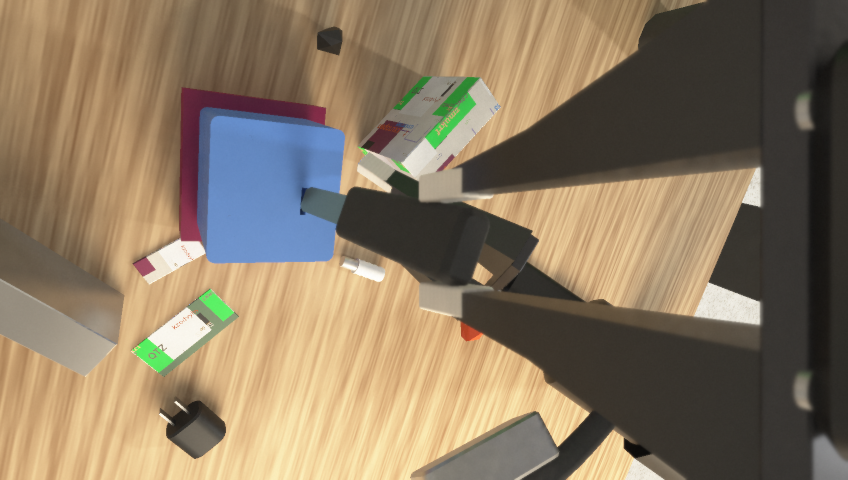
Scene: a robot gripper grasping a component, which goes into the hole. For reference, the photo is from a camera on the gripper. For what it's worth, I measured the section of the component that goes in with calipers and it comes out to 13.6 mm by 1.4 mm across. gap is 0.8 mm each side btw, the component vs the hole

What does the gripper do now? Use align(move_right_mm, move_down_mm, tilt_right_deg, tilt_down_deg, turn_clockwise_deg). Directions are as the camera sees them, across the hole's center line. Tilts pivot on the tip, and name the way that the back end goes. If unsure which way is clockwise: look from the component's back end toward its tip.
align(-0.1, 2.1, -3, 7, -17)
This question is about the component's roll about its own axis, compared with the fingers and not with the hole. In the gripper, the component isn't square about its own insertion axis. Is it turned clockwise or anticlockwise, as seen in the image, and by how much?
clockwise, 17°
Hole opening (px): (303, 201)
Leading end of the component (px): (303, 198)
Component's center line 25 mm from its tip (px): (318, 202)
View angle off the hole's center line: 19°
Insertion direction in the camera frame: [-0.46, -0.29, 0.84]
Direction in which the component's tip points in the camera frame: [-0.50, -0.16, 0.85]
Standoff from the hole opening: 0.7 mm
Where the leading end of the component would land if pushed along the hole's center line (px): (303, 197)
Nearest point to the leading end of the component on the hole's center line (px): (303, 201)
